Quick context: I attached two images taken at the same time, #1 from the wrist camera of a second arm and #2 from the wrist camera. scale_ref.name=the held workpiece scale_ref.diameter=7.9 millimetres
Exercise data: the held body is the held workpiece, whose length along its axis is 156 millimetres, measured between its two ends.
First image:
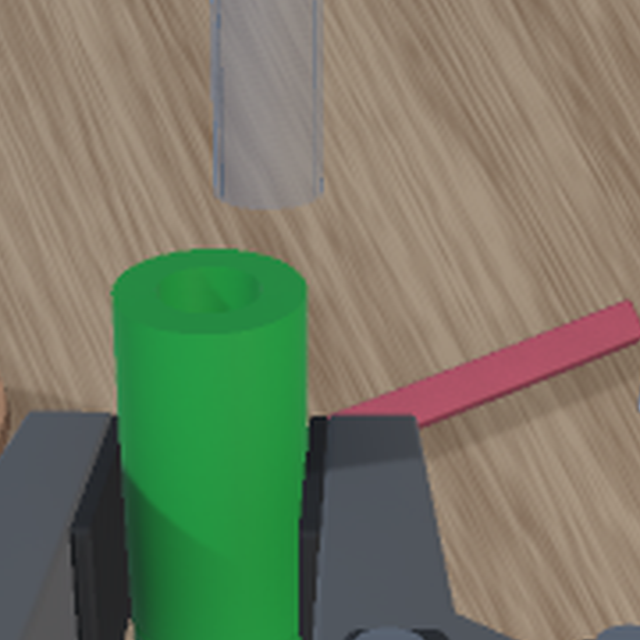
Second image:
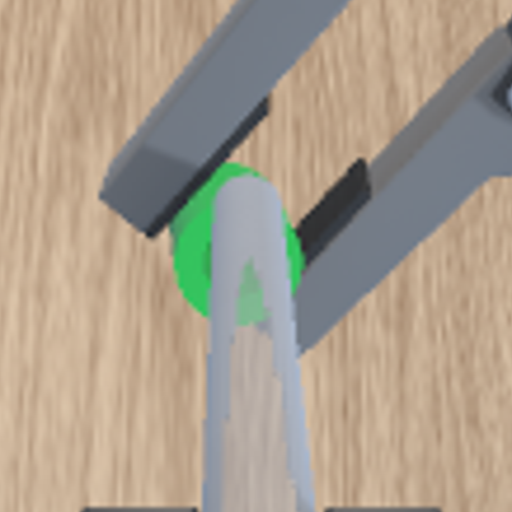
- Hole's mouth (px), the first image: [209, 289]
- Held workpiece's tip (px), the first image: [268, 192]
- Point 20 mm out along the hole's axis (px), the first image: [202, 50]
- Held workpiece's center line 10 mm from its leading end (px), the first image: [267, 59]
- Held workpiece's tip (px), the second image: [247, 208]
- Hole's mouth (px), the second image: [238, 263]
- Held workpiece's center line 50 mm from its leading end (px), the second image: [252, 330]
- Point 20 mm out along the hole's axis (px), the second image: [247, 296]
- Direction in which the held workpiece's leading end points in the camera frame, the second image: [0.00, -0.26, 0.97]
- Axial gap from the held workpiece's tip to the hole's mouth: 11.4 mm
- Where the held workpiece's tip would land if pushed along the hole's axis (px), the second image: [242, 193]
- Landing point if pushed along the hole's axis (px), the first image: [270, 330]
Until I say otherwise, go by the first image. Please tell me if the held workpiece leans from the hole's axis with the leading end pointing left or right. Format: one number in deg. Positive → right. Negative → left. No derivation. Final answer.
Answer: 0
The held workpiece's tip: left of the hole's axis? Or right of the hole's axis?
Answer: Right
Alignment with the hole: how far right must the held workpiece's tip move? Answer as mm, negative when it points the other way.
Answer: -4.7
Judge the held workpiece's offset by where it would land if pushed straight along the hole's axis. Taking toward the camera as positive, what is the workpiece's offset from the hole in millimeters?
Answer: 7.3 mm
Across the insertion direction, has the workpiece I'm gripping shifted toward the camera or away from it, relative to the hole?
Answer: It has shifted toward the camera.
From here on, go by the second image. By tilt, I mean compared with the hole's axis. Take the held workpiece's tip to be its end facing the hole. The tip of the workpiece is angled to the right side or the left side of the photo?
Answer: It is angled to the right side.
